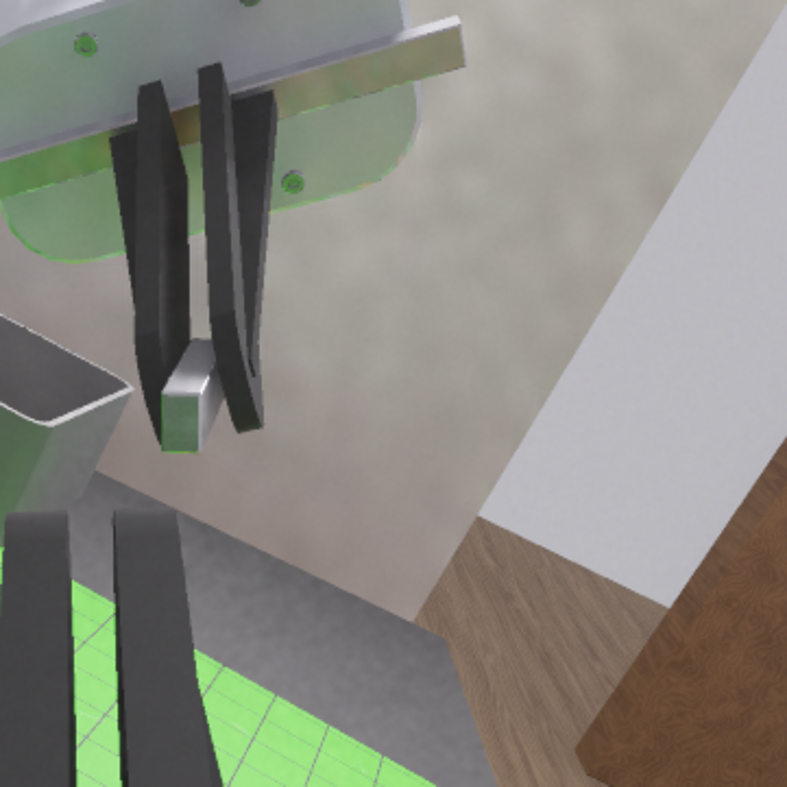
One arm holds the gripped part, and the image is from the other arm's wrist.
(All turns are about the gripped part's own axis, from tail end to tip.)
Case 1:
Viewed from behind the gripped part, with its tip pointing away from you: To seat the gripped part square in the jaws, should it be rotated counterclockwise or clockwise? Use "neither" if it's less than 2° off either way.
Clockwise
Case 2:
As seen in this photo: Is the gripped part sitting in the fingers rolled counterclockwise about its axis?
No
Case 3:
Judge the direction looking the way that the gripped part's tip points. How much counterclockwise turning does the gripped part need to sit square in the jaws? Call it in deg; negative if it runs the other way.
-15
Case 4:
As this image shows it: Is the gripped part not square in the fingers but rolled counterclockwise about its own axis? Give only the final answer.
No
